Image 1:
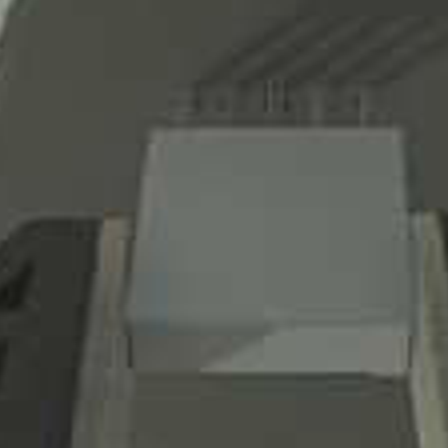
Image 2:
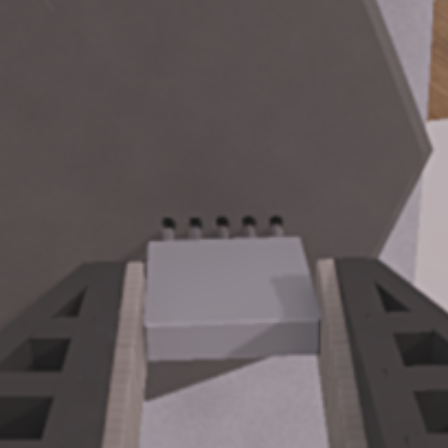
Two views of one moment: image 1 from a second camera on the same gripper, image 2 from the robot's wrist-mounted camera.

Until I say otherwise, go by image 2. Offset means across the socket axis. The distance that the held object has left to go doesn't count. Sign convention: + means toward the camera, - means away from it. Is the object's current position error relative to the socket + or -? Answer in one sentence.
The error is -.

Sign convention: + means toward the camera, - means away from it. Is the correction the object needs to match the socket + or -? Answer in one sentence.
The correction is +.

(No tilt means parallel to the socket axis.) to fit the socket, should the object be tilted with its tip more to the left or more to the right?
right

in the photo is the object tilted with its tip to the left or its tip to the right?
left

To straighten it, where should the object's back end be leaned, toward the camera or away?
It should be leaned away from the camera.
